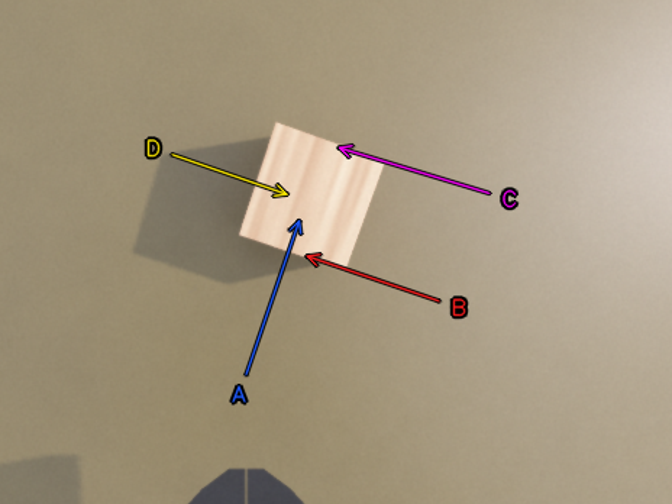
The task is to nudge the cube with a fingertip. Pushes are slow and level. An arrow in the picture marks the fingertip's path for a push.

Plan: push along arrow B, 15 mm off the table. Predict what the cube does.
It slides, and turns clockwise by about 40° (seen from above).

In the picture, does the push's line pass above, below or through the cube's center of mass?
Below it

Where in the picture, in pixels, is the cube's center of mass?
(305, 199)

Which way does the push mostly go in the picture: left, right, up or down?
left

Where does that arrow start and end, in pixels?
From (439, 301) to (307, 256)
